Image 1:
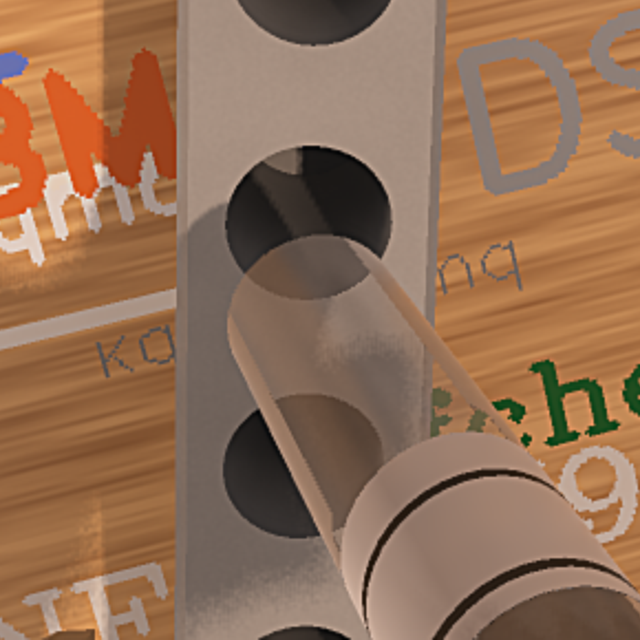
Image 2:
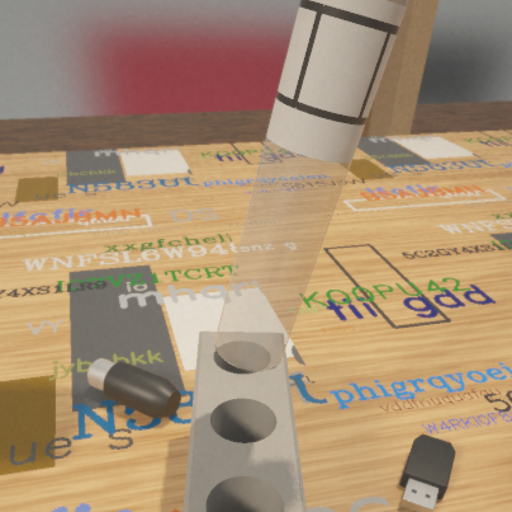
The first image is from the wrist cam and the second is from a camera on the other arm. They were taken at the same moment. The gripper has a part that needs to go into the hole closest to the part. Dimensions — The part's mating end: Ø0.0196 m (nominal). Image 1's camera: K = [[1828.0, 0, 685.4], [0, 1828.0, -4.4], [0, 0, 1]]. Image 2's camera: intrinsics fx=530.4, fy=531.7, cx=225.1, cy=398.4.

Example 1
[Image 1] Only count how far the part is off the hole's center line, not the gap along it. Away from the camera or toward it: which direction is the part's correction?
Toward the camera.

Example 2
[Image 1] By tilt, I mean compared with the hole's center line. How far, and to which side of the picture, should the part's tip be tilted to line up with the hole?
12° to the right
